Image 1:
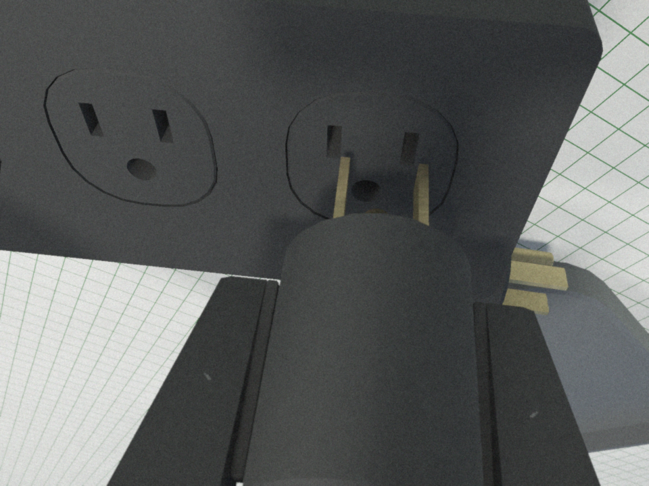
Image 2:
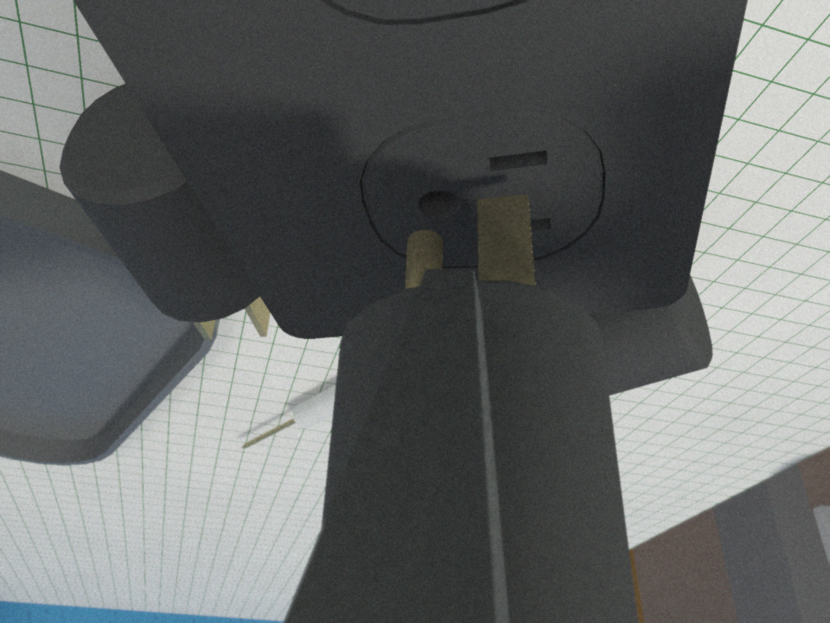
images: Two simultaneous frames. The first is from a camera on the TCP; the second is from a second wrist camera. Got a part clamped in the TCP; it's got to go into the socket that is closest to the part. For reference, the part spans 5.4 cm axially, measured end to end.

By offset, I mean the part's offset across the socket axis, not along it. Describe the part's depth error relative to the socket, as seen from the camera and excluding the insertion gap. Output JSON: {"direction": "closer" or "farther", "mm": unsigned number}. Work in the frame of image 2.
{"direction": "farther", "mm": 2.5}
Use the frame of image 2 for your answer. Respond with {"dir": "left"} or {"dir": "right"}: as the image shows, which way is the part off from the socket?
{"dir": "left"}
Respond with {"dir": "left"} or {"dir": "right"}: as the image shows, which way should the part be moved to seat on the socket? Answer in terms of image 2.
{"dir": "right"}
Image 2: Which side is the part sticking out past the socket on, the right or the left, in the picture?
left
